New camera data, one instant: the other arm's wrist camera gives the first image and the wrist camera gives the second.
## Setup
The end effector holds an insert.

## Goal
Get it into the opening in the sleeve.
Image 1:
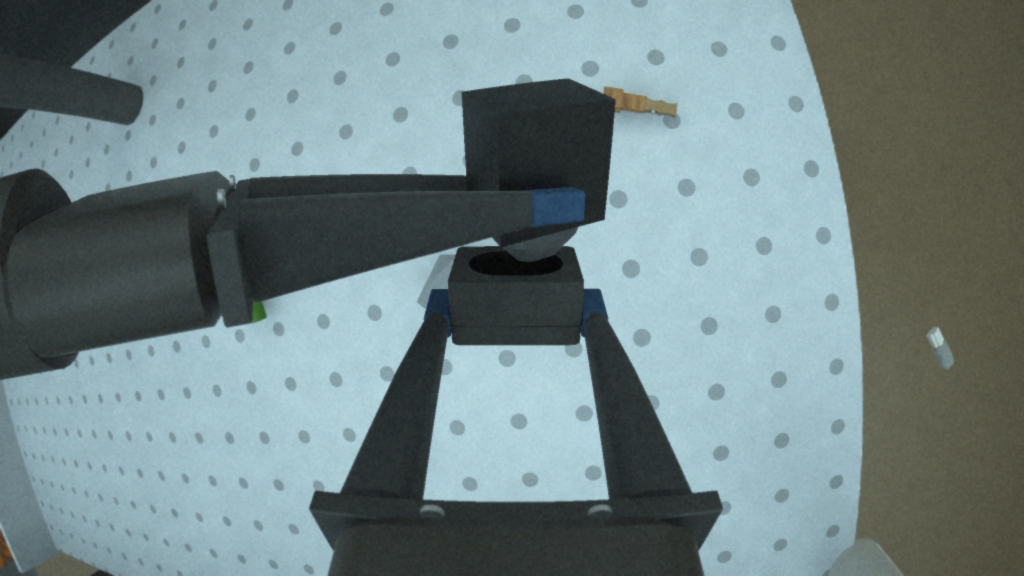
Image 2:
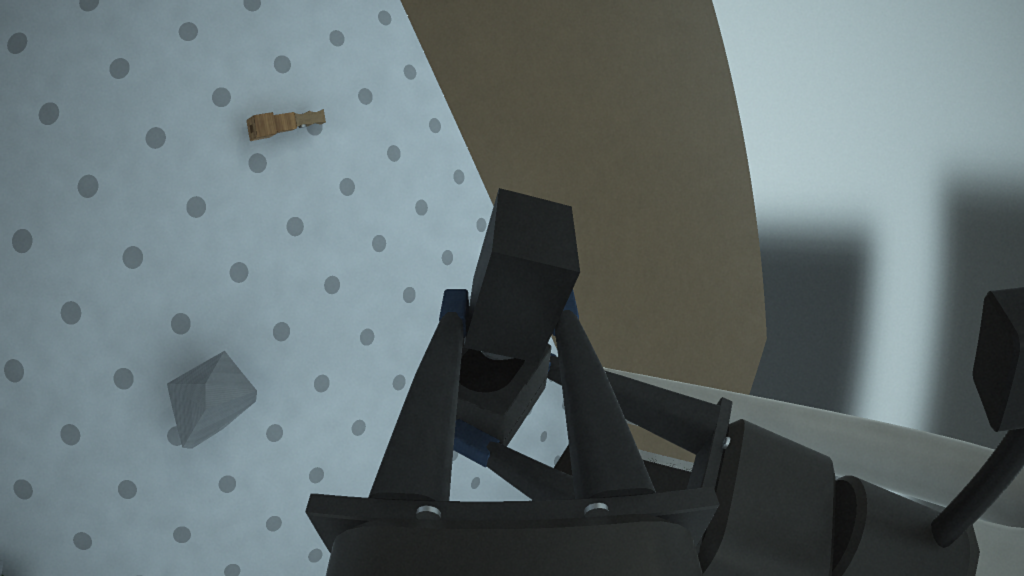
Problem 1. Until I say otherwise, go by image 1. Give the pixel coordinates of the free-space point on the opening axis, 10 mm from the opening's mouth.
(515, 235)

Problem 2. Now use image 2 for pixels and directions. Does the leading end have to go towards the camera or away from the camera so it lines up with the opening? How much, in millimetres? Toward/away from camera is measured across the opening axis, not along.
towards, 7 mm

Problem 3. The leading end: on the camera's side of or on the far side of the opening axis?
far side

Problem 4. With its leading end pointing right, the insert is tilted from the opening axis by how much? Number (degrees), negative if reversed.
-11

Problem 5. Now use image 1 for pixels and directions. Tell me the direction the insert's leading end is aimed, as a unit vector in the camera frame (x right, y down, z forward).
[0.01, 0.78, 0.62]

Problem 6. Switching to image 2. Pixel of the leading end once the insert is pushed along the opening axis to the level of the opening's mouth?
(494, 350)

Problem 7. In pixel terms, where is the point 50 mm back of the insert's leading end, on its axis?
(530, 242)

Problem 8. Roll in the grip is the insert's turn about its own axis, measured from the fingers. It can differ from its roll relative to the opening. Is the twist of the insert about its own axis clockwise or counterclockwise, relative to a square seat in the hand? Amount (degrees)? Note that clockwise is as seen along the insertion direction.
clockwise, 3 deg

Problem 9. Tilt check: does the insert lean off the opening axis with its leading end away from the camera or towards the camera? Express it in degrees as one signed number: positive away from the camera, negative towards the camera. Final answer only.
6

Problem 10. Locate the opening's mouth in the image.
(490, 362)

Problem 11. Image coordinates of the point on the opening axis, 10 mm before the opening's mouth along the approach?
(491, 342)

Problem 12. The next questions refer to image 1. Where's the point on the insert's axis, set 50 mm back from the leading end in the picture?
(537, 114)

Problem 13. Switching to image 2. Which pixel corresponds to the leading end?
(494, 343)

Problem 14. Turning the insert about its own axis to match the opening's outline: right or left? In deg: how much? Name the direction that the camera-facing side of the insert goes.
left, 26 deg

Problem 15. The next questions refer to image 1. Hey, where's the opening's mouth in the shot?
(515, 262)

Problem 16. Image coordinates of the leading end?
(534, 250)

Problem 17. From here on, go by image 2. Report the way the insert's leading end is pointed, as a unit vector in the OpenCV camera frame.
[-0.26, 0.73, 0.63]

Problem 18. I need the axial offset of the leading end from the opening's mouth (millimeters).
4 mm

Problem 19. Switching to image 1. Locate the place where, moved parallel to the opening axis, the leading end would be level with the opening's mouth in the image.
(534, 260)

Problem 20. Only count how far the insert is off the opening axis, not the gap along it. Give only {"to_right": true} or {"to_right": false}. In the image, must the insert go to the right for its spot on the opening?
{"to_right": false}

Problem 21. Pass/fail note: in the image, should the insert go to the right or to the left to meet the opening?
To the left
